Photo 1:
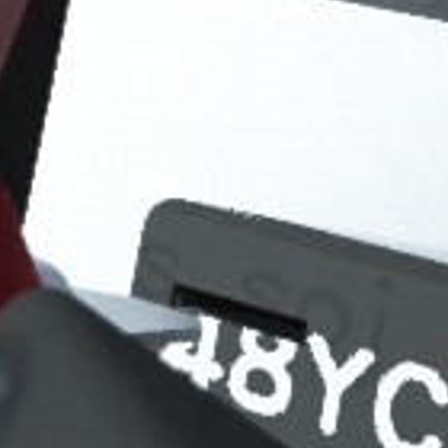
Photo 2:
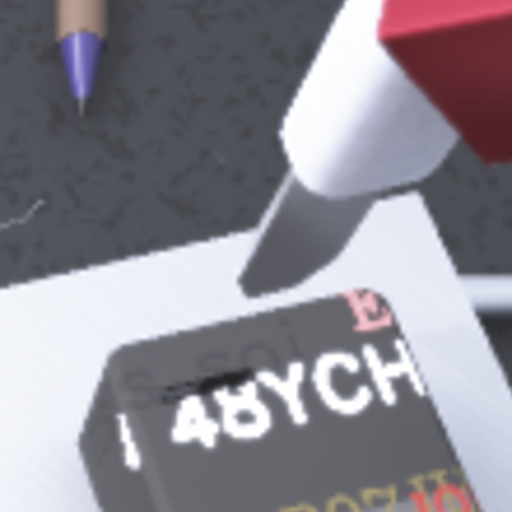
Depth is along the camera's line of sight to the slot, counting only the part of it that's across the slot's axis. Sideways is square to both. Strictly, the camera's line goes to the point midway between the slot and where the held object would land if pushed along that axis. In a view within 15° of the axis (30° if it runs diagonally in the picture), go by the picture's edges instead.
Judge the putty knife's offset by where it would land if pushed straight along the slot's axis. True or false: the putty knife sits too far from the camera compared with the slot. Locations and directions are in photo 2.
True

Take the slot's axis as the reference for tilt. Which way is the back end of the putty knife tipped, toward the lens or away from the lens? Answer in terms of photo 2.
Toward the lens

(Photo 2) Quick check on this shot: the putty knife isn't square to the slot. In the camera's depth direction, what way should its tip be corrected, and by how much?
Toward the camera, 2°

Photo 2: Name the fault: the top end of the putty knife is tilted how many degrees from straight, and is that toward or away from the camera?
2 degrees toward the camera

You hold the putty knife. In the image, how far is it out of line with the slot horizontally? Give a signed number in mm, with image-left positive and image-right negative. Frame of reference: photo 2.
-2 mm

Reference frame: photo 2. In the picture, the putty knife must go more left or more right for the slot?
More left

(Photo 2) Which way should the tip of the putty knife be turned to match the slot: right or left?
Right

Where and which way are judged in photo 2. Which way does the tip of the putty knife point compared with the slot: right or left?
Left

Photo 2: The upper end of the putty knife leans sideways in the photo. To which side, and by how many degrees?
Right, 2°
